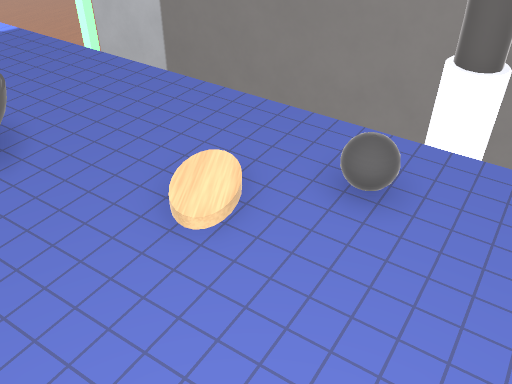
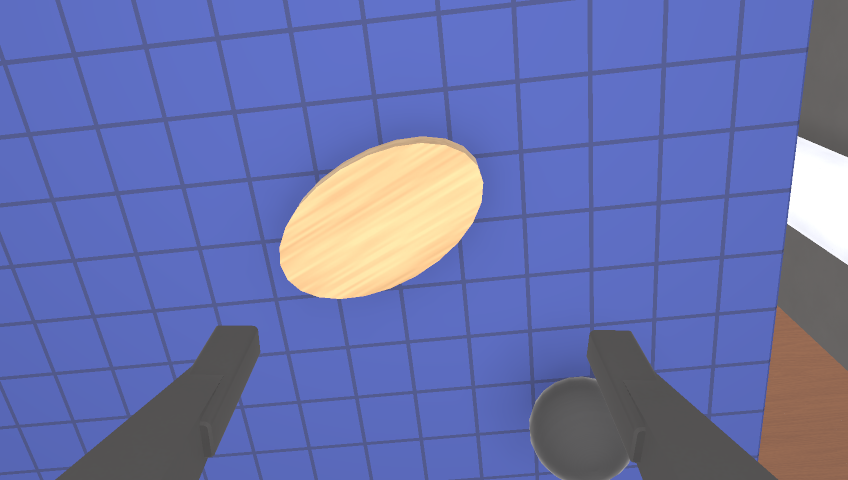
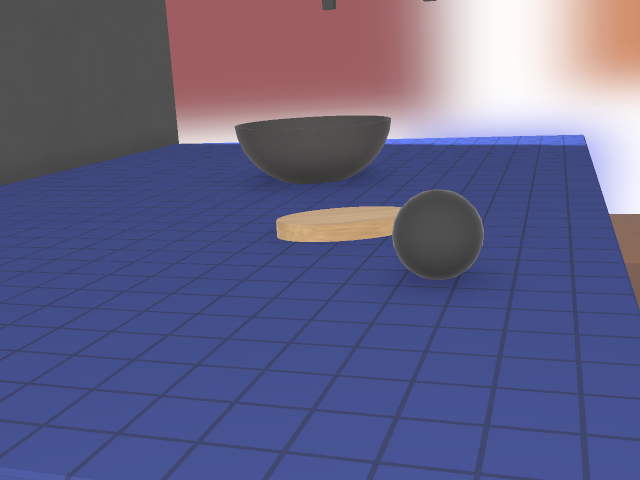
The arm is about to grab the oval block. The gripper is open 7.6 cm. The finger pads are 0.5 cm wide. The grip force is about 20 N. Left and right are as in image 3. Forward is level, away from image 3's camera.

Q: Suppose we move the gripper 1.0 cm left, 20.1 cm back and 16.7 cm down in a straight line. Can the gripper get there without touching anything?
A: No.
